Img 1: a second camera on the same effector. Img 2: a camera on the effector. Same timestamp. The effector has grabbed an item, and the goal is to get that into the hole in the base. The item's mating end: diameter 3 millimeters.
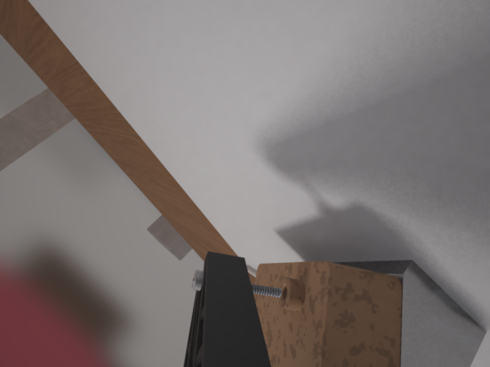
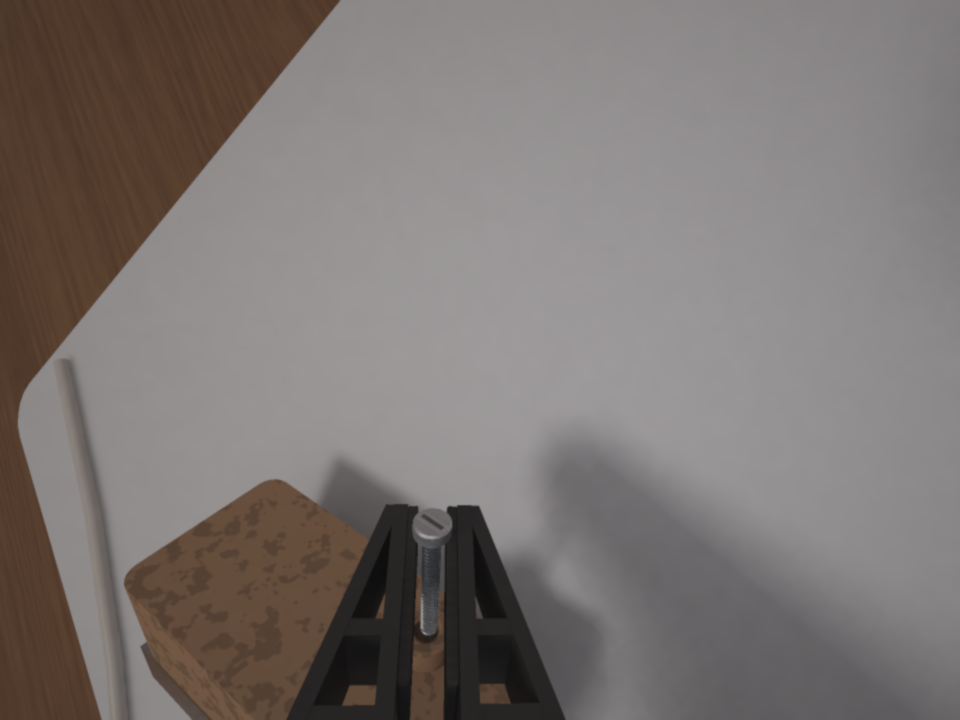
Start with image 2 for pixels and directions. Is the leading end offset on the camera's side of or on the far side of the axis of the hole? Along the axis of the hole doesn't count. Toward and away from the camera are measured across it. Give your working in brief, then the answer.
Image 2: leading end at (429, 628), hole at (426, 628)
Image 1: leading end at (280, 293), hole at (283, 292)
Let g be the gap along the axis, d the offset away from image 2's camera, and s the offset to the right in image 2
s ≈ 0.5 mm
In image 2 it looks 0.1 mm out along the axis: 0.55 g + 0.84 d = 0.1
In image 1 it looks 0.9 mm out along the axis: 0.94 g + 0.22 d - 0.27 s = 0.9
Solving: g = 1.3 mm, d = -0.7 mm
Answer: Camera's side
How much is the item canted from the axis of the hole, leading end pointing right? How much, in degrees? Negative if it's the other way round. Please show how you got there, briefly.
Leading end at (429, 628)
20 mm back along its center line: (431, 553)
If it were straight, that would be at (430, 549)
The difference has a component of 0.7 px right
At about 6.61 px/mm, that's 0.7 / 6.61 = 0.1 mm
Its tail end leans asin(0.1 / 20) = 0° that way
Answer: 0
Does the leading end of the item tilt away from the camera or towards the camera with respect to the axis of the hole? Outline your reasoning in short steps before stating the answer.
If it were straight, the item would be seen about 33° from end-on
It's seen about 31° from end-on
Its tail end leans 33 - 31 = 2° towards the camera, so its leading end points away from the camera
Answer: Away
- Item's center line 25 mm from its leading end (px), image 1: (201, 280)
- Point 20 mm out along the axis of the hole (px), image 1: (221, 281)
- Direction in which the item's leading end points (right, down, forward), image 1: [0.95, 0.22, 0.21]
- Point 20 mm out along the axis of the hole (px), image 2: (427, 551)
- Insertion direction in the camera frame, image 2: [-0.06, 0.84, 0.55]
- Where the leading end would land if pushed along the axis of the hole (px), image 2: (428, 632)
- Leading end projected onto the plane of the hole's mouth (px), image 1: (284, 293)
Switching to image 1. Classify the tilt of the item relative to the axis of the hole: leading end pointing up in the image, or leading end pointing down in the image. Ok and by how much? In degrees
Up, 1 deg
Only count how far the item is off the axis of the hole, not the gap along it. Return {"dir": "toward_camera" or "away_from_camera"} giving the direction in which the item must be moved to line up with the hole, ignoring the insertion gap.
{"dir": "away_from_camera"}
